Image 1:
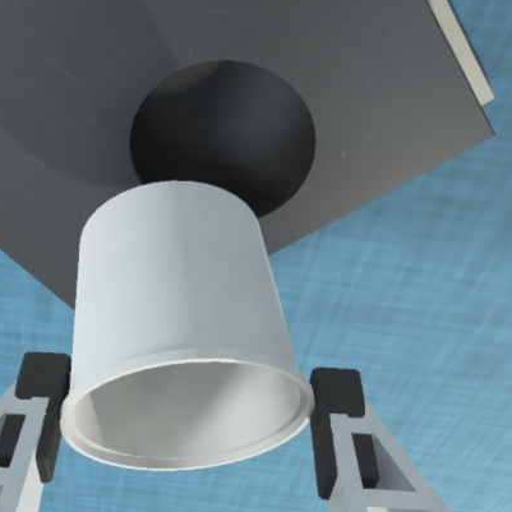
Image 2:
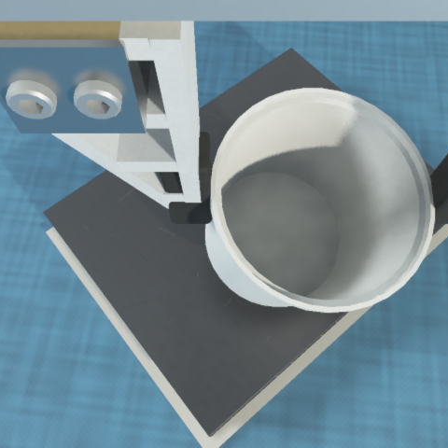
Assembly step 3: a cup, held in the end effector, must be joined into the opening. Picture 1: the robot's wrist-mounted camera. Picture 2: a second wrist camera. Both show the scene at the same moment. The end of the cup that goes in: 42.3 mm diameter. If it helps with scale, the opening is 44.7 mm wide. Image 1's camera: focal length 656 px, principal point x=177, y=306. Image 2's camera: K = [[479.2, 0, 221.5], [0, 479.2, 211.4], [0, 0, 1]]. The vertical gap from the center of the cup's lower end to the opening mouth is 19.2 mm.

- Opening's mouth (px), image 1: x=221, y=150
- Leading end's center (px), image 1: x=170, y=246
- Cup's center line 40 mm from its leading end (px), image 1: x=186, y=398
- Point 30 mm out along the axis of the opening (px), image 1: x=220, y=227
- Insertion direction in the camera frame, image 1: [0.05, -0.70, 0.72]
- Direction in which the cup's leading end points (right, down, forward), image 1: [-0.08, -0.82, 0.57]
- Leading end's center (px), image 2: x=274, y=235
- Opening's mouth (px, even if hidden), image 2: x=297, y=218
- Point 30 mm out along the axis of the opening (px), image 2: x=312, y=176
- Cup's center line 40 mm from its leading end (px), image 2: x=317, y=200
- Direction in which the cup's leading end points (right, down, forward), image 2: [-0.14, 0.25, 0.96]
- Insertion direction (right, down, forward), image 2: [0.00, 0.43, 0.90]
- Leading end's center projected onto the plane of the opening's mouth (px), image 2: x=268, y=257
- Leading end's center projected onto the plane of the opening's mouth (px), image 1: x=175, y=199

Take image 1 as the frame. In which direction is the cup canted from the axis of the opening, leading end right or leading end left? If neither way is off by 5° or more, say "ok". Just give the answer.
Left

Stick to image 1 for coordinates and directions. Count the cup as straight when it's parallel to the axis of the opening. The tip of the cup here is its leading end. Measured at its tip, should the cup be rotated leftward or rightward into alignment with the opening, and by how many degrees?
Rightward, 8°

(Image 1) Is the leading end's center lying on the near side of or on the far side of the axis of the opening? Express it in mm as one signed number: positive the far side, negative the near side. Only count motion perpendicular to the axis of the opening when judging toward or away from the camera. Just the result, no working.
14.7

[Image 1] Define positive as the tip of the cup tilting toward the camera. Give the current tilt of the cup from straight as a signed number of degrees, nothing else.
11

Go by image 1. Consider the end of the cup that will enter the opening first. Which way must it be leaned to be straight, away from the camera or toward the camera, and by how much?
Away from the camera, 11°

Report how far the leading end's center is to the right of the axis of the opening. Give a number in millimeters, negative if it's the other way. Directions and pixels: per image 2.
-5.6

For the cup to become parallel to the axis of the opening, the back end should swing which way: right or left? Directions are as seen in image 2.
Left

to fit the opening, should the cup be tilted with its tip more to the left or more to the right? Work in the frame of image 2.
right
